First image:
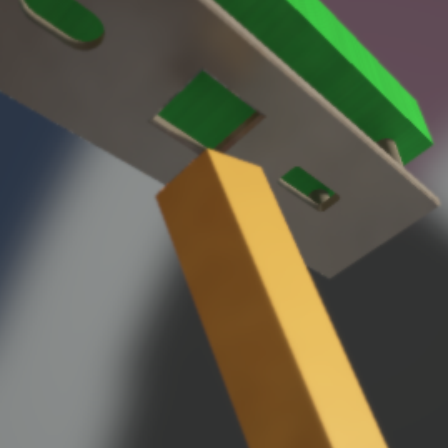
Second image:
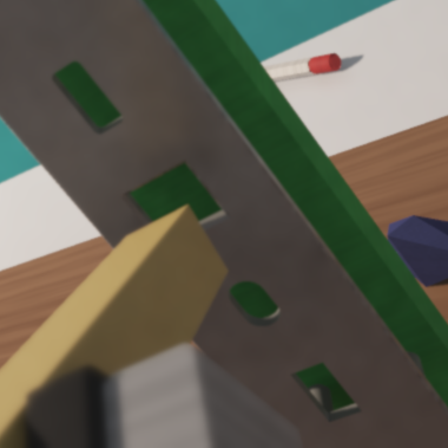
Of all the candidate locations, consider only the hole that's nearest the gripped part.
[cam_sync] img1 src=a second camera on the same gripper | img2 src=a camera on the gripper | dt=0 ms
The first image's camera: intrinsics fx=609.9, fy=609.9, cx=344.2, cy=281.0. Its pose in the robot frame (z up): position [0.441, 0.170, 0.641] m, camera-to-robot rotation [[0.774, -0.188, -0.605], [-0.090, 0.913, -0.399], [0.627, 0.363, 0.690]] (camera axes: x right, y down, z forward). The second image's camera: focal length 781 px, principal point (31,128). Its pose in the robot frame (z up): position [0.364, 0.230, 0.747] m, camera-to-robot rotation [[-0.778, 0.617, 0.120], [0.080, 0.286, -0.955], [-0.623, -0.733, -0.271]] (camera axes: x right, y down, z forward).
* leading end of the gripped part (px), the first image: (208,178)
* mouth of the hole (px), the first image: (207,119)
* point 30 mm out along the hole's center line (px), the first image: (219,262)
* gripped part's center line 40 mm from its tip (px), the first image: (311,427)
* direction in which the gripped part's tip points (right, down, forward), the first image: [-0.40, -0.86, 0.31]
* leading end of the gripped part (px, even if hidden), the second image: (177,251)
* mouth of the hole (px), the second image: (175,206)
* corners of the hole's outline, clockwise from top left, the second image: (125,196), (184,164), (225,216), (166,245)
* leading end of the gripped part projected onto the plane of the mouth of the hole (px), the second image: (180,204)
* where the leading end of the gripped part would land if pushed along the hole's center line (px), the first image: (203,122)

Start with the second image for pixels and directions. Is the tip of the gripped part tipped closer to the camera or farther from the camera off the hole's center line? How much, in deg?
farther, 16.3°

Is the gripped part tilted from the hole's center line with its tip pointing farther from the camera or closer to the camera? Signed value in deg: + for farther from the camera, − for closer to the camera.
+16.3

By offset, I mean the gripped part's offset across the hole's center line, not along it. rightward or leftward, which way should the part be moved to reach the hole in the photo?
leftward

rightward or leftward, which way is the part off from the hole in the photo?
rightward

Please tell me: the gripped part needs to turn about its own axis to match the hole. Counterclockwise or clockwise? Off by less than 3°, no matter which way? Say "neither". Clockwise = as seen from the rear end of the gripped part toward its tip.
neither

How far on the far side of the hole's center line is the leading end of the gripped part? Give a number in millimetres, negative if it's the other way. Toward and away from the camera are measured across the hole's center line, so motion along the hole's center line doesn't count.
-1

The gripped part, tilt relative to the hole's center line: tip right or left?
right

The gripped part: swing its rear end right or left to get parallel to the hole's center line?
right

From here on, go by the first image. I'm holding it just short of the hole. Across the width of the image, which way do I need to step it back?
To the right.

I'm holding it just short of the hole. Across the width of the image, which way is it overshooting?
To the left.
